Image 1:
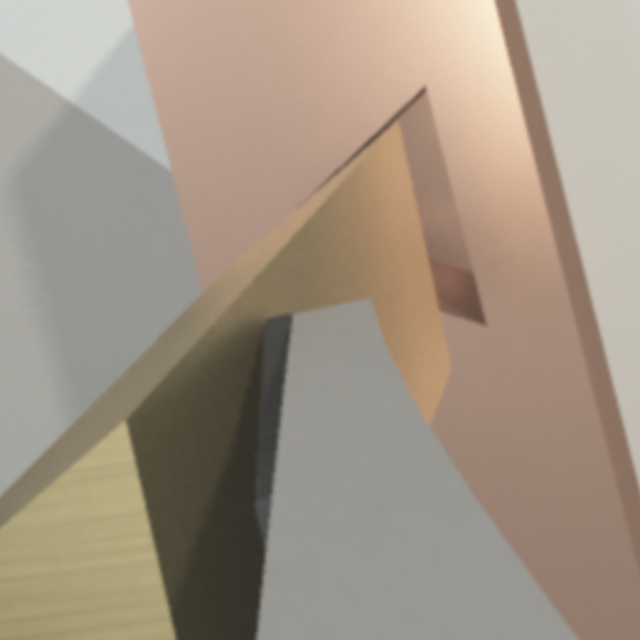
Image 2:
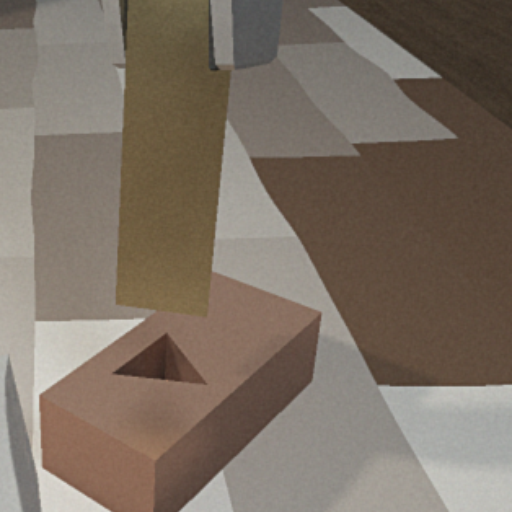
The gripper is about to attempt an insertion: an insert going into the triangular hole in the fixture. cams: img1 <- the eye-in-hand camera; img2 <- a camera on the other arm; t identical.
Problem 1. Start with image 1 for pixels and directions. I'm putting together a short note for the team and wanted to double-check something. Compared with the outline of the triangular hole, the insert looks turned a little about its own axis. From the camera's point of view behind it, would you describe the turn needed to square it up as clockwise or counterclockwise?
Counterclockwise

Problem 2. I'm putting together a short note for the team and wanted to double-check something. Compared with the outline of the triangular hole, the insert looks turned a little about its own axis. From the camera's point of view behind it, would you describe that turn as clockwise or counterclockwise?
Clockwise

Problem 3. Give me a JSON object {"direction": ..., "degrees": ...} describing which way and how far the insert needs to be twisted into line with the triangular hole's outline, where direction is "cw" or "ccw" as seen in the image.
{"direction": "ccw", "degrees": 3}

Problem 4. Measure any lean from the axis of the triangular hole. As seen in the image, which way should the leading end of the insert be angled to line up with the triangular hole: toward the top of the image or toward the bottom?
bottom
